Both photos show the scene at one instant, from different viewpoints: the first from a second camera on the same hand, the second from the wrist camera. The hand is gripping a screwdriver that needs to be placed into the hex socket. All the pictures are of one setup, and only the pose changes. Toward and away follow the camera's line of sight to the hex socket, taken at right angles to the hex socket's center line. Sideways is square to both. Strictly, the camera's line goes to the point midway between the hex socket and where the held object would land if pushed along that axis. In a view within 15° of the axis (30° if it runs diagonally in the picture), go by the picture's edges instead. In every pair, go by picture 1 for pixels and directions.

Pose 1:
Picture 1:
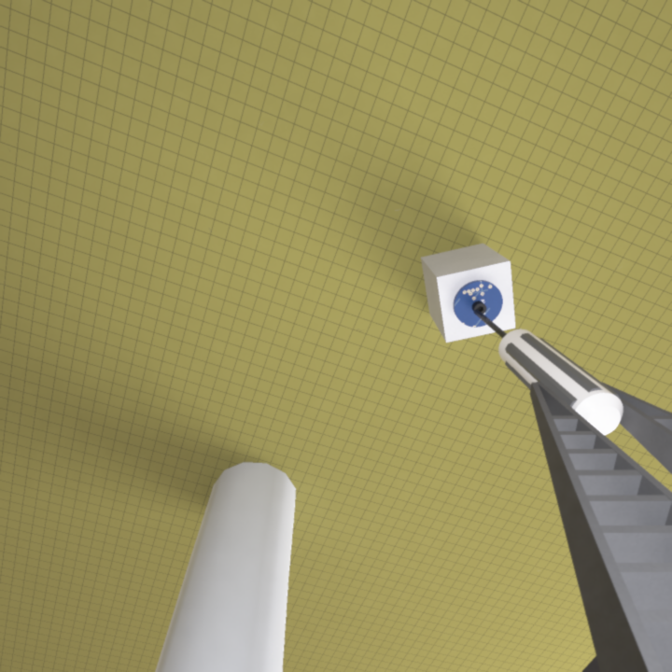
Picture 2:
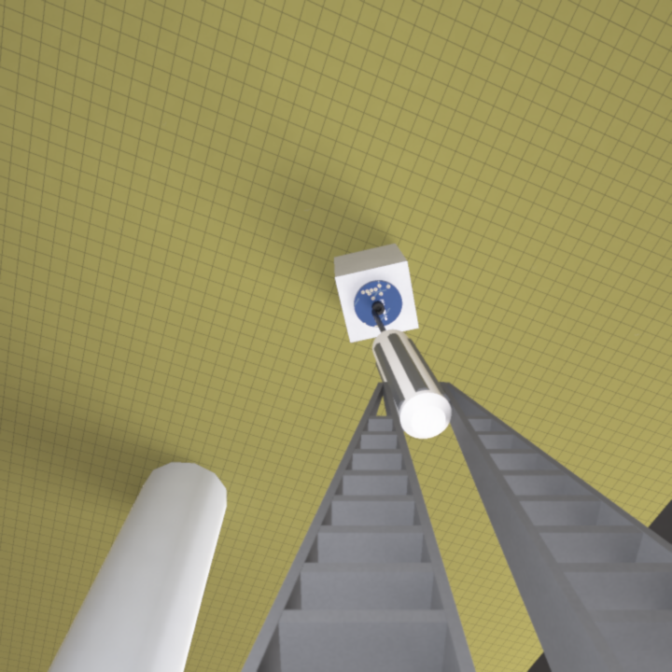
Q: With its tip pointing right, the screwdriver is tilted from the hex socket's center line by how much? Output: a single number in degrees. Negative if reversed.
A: -4

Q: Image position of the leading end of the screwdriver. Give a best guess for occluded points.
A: (476, 311)

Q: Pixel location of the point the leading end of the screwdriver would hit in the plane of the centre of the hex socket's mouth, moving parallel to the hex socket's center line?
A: (475, 310)

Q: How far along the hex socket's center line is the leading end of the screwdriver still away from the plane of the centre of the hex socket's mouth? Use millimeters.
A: 2 mm

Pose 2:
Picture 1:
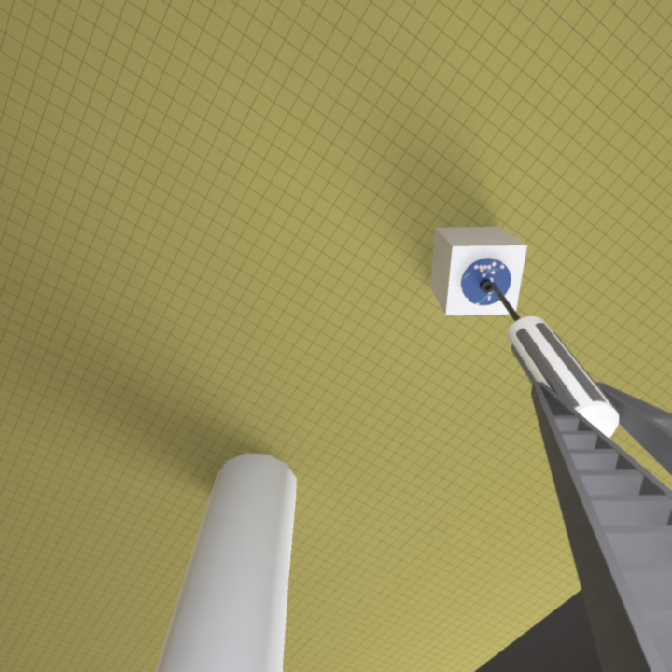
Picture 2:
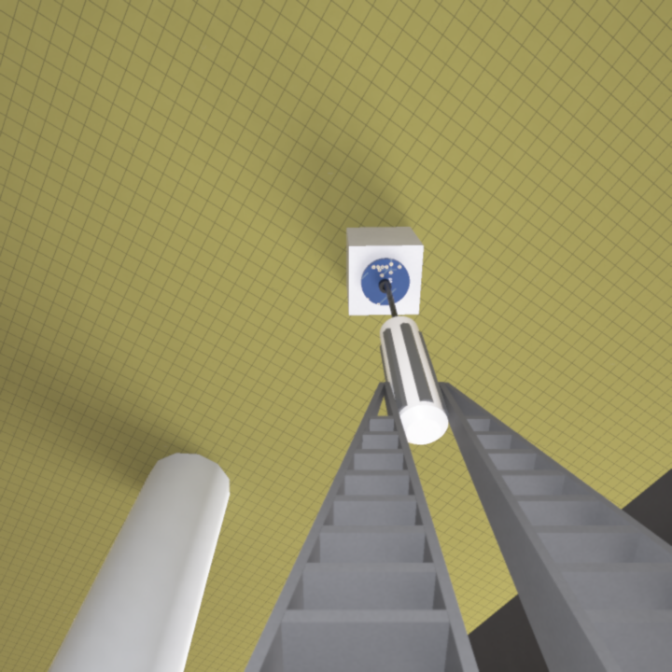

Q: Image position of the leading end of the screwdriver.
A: (492, 283)

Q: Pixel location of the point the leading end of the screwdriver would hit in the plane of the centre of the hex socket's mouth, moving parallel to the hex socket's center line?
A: (489, 280)

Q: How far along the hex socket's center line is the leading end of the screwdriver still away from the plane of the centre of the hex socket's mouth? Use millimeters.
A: 6 mm

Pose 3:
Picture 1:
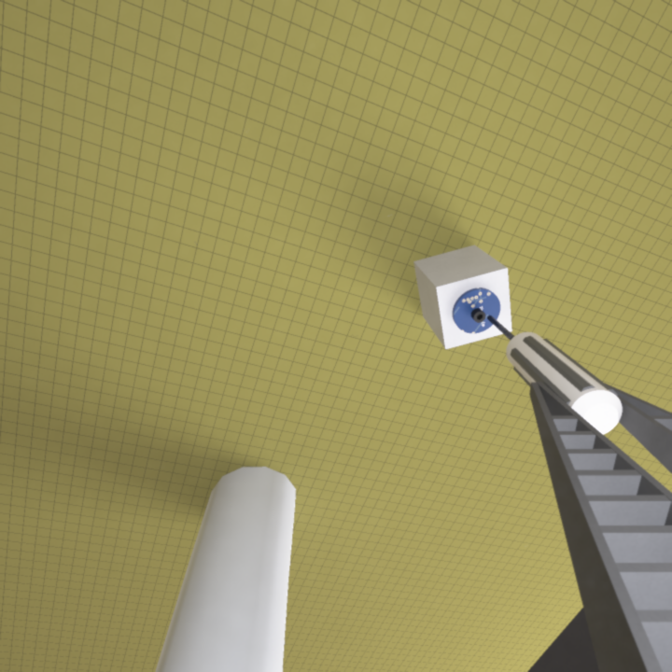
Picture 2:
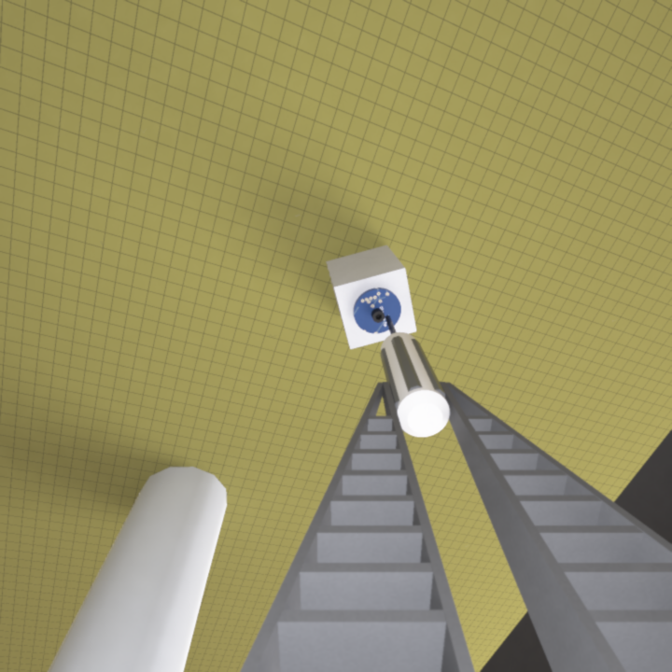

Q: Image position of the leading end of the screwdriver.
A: (489, 317)

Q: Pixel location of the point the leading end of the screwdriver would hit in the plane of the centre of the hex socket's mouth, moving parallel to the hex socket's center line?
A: (487, 315)

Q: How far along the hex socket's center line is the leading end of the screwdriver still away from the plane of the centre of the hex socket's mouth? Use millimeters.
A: 2 mm
